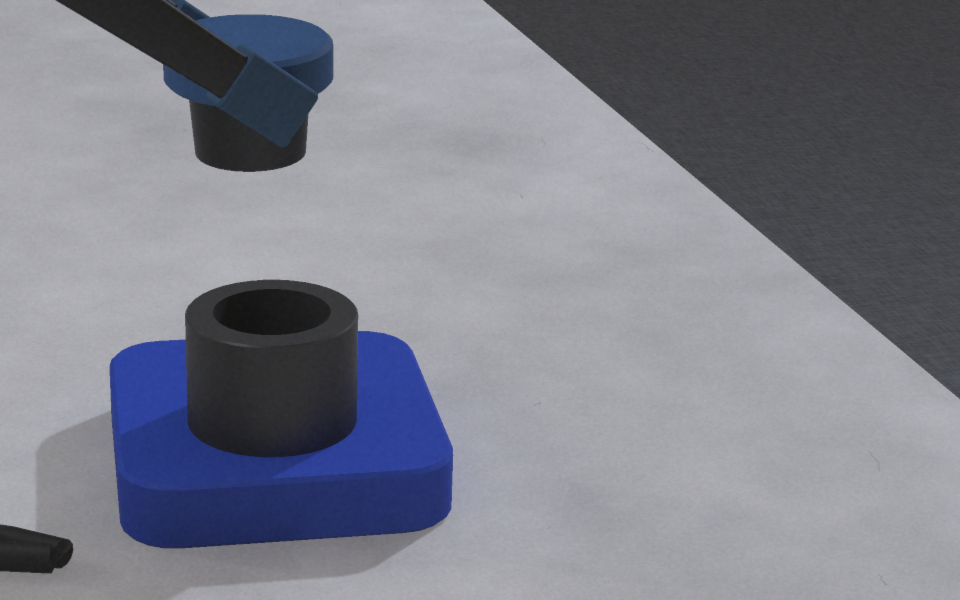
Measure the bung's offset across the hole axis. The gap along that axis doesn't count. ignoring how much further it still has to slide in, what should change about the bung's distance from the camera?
make it farther
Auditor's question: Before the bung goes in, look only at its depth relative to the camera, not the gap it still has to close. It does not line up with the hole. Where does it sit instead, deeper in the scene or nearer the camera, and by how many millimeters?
Nearer the camera, 1.2 mm
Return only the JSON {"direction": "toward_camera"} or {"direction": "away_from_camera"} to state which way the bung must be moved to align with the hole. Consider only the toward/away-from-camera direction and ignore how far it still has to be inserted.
{"direction": "away_from_camera"}
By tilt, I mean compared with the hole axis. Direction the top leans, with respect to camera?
Toward the camera.
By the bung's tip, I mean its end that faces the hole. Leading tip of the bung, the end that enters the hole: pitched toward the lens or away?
Away
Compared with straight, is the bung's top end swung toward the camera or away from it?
The top end is swung toward the camera.
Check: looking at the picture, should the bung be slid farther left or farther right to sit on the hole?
Farther right
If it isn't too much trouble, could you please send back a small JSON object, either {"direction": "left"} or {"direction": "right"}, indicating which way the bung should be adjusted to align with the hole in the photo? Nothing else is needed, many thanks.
{"direction": "right"}
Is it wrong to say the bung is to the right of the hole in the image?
Yes
